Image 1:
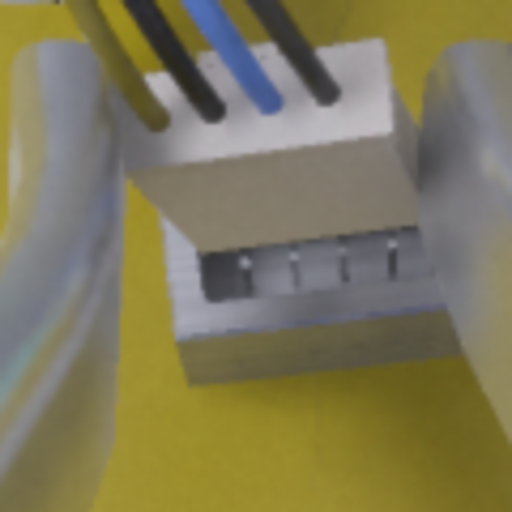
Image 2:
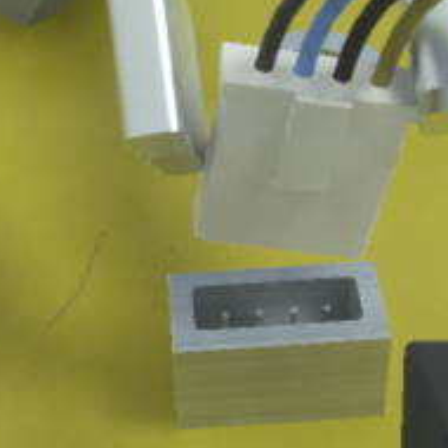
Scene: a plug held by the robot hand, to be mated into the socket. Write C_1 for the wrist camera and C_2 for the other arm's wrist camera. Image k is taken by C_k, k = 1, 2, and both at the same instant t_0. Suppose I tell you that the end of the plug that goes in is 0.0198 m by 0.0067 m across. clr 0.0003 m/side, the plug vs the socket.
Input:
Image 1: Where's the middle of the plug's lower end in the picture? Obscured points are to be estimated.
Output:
[313, 199]

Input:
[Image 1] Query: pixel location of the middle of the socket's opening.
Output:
[317, 248]

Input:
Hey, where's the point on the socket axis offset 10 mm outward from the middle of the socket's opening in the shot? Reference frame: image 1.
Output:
[313, 209]

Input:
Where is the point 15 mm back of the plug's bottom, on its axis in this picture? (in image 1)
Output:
[267, 140]

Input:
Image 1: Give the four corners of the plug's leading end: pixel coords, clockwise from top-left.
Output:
[191, 176], [431, 142], [441, 223], [197, 255]

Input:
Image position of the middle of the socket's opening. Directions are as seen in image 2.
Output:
[276, 303]

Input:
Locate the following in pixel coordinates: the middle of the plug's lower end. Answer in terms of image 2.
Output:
[277, 231]

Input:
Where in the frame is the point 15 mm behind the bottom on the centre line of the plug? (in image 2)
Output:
[305, 131]

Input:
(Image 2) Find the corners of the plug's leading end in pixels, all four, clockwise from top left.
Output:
[193, 201], [357, 222], [363, 261], [193, 240]

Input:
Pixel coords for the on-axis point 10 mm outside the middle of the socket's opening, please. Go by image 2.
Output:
[277, 244]

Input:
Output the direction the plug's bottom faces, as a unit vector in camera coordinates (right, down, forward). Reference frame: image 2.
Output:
[-0.17, 0.76, 0.63]

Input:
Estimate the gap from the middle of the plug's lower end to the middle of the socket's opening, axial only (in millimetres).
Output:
12.2

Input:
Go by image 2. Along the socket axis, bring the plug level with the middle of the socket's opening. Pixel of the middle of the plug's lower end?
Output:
[276, 303]

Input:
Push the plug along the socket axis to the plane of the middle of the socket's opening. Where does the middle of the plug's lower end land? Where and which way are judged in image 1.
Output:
[317, 247]

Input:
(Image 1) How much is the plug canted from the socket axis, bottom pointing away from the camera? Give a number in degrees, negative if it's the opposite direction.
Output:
1

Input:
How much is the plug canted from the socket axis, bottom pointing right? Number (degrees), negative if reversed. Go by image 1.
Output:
11

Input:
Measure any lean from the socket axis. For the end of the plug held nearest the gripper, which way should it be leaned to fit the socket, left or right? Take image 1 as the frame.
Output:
right

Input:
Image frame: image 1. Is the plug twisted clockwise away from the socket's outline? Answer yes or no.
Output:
Yes

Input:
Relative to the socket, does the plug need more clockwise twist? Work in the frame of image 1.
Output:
No.

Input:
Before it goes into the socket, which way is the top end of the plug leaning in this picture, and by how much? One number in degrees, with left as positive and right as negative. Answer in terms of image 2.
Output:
-11°

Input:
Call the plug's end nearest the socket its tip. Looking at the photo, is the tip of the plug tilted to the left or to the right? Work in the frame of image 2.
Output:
To the left.
